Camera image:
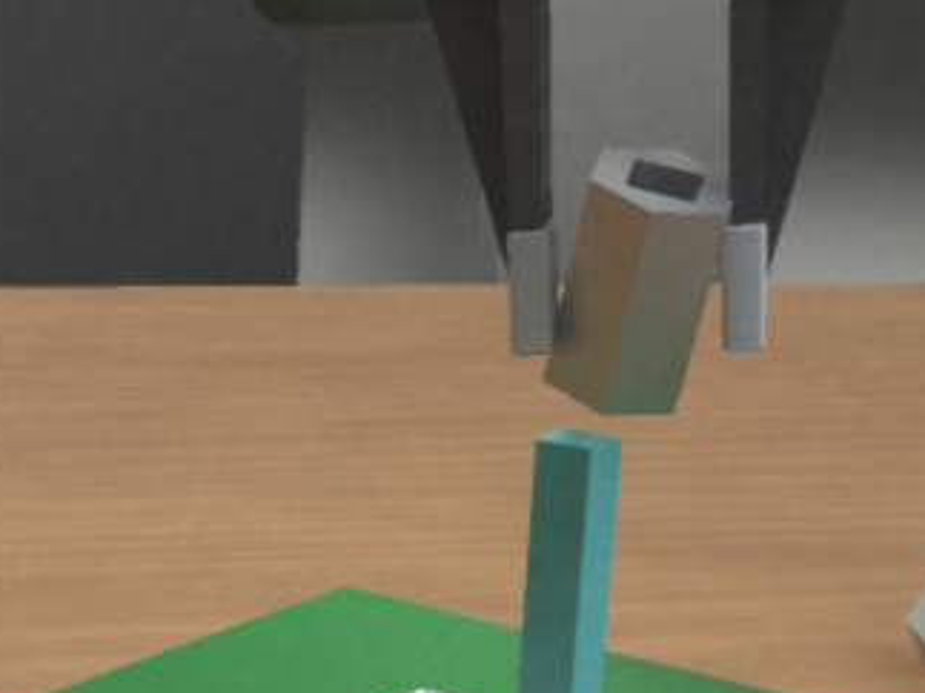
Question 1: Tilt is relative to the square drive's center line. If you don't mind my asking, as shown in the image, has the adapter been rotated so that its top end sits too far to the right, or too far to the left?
Its top end sits 8° too far to the right.
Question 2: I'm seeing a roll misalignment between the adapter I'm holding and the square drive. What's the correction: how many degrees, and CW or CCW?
22° CW
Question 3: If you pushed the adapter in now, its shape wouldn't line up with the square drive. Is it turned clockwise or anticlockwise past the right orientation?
It's turned anticlockwise past it.
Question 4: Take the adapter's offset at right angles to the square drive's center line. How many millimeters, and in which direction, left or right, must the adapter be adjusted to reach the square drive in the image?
4 mm, left
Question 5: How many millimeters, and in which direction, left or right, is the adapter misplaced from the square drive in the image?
4 mm, right
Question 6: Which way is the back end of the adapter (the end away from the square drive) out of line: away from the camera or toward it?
Toward it
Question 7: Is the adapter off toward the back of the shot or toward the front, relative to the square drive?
Toward the back
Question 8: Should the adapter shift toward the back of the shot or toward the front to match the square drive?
Toward the front
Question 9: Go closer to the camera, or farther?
Closer.
